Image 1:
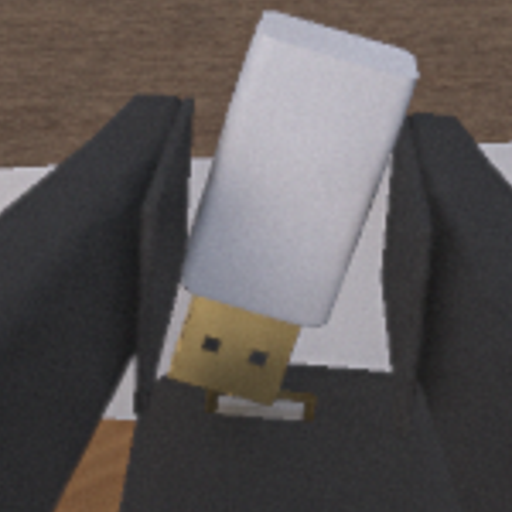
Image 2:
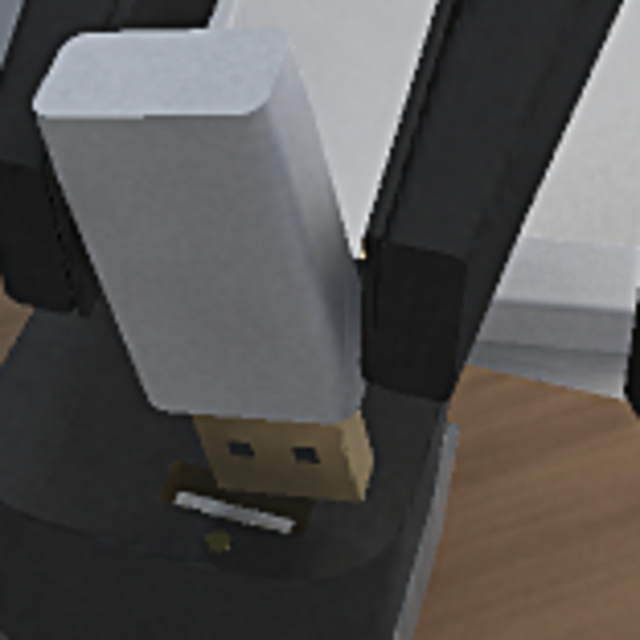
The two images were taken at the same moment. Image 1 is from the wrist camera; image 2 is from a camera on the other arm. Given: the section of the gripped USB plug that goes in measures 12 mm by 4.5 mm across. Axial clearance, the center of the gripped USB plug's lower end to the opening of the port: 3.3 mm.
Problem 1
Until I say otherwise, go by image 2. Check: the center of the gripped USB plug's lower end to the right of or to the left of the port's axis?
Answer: Right
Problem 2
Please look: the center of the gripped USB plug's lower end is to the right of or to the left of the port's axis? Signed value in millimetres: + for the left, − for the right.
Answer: -4.6
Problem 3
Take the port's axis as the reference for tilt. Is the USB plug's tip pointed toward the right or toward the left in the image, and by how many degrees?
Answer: Toward the right, 15°
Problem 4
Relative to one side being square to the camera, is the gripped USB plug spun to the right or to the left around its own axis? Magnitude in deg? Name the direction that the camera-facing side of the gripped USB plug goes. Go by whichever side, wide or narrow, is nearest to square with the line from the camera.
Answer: Left, 29 deg
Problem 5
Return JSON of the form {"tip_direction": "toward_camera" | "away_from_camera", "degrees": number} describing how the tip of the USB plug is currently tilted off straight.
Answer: {"tip_direction": "away_from_camera", "degrees": 5}
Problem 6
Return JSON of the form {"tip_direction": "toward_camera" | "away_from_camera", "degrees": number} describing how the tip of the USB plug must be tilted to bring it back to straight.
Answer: {"tip_direction": "toward_camera", "degrees": 5}
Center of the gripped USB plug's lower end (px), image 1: (220, 382)
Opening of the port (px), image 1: (260, 402)
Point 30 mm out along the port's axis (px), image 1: (275, 178)
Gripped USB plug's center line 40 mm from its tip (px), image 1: (334, 58)
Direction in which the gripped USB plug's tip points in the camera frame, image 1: [-0.27, 0.87, 0.41]
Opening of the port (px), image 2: (236, 497)
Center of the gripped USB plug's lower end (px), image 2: (296, 474)
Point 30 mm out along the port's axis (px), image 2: (252, 208)
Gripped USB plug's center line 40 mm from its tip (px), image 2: (166, 91)
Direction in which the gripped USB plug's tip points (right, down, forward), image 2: [0.29, 0.71, 0.65]
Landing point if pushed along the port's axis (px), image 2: (293, 502)
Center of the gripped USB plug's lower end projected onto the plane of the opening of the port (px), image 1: (219, 405)
